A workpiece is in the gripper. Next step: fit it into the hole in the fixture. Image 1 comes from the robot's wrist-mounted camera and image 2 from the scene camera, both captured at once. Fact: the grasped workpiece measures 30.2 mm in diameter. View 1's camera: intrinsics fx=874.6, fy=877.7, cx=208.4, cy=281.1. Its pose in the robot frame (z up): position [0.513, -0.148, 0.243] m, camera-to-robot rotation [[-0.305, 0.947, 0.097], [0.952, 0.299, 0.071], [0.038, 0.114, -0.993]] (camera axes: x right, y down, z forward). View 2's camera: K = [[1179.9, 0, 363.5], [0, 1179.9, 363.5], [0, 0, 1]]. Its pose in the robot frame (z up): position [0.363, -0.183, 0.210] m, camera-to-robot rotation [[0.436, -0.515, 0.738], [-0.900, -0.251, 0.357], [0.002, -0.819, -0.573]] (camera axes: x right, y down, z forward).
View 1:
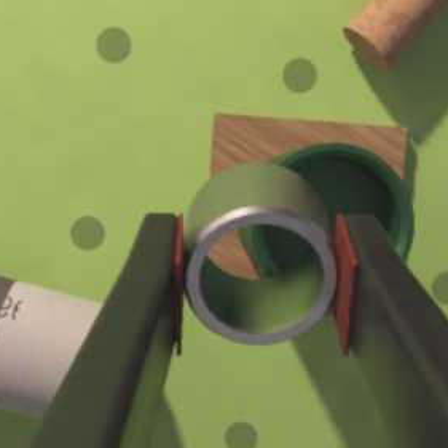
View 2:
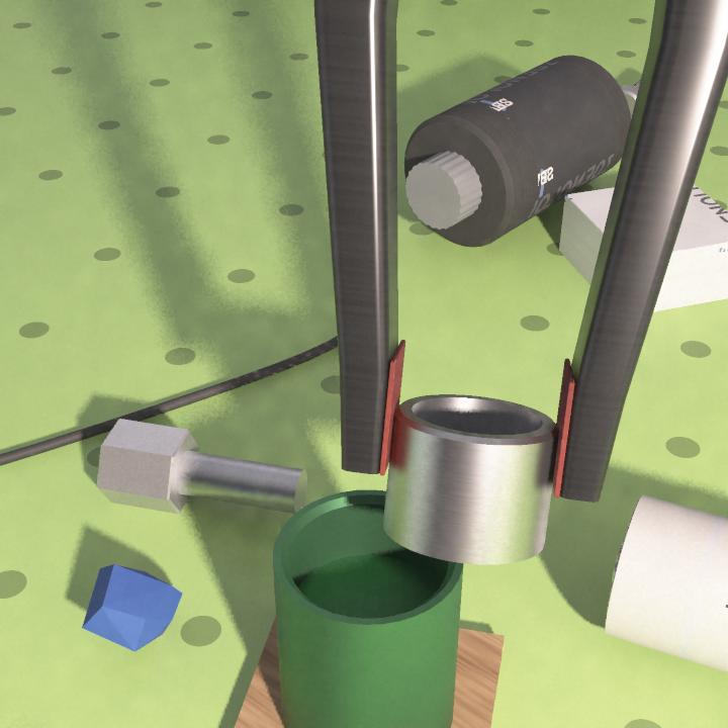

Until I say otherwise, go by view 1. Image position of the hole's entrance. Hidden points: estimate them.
(333, 226)

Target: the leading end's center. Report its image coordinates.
(255, 229)

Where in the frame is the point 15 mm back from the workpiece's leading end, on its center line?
(259, 262)

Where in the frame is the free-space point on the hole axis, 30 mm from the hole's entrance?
(361, 234)

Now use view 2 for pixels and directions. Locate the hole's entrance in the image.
(368, 552)

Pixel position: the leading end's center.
(463, 532)

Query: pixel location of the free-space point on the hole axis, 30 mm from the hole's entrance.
(369, 429)

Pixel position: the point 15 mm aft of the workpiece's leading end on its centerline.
(472, 455)

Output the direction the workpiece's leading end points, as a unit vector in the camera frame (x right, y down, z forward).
[-0.09, 0.97, 0.23]

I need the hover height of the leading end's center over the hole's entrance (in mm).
7.5 mm

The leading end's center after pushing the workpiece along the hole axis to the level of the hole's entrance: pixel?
(461, 561)

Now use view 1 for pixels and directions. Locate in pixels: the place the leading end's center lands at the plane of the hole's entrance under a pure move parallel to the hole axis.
(252, 227)

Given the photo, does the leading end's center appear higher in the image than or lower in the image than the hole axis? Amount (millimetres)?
lower, 0.3 mm

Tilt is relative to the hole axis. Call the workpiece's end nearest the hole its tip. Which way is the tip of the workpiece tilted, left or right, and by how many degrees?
Right, 2 degrees

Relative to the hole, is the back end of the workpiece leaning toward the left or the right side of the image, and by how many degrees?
Toward the left side, 2 degrees

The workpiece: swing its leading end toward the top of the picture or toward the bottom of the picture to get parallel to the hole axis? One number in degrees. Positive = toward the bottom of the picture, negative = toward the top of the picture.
22

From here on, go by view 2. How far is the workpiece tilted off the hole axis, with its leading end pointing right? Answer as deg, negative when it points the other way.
-4

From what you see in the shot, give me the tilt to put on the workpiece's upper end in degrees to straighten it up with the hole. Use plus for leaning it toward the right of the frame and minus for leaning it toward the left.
-4°
